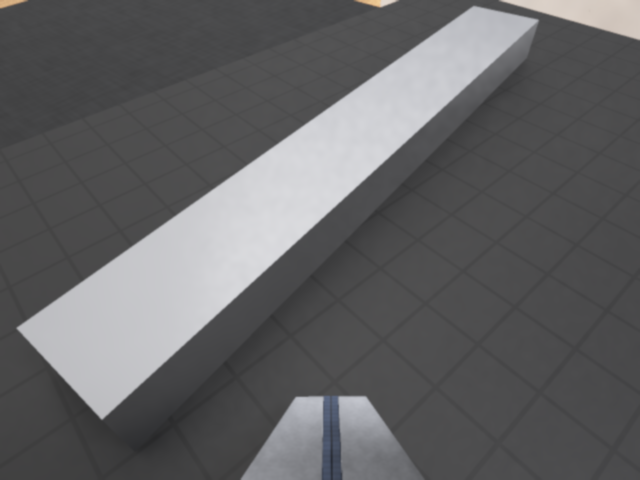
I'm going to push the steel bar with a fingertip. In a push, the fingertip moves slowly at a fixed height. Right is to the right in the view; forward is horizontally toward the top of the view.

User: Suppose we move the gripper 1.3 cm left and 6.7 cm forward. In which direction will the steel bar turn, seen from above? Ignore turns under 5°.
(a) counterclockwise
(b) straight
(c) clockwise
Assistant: c

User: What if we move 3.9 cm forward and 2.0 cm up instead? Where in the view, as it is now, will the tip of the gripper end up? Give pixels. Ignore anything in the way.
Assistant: (328, 232)

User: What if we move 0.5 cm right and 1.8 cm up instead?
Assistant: (355, 370)
